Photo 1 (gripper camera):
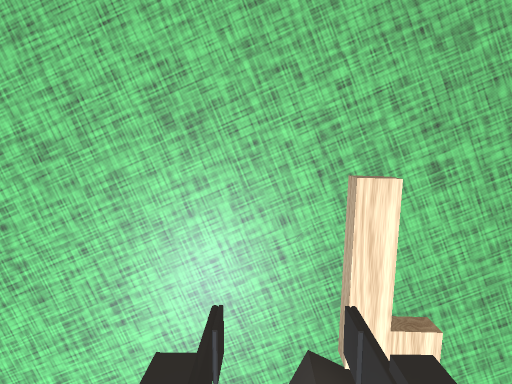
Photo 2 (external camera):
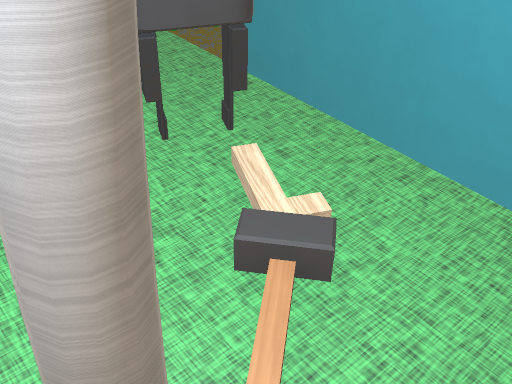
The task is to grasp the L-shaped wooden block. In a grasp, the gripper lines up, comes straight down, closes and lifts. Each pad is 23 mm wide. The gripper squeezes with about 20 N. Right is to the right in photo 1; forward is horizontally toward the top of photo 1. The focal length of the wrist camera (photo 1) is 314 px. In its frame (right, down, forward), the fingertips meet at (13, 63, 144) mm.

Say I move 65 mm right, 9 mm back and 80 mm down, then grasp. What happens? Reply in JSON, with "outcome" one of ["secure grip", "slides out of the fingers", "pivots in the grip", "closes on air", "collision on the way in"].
{"outcome": "secure grip"}

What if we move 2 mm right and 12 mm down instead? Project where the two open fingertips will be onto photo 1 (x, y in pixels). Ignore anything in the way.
(231, 315) and (342, 315)

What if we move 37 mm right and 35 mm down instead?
(296, 295) and (394, 295)

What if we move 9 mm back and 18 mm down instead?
(228, 325) and (334, 326)

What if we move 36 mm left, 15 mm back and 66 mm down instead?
(182, 294) and (263, 295)

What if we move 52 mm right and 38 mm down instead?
(321, 292) and (417, 292)

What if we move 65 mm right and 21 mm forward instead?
(367, 286) and (491, 287)
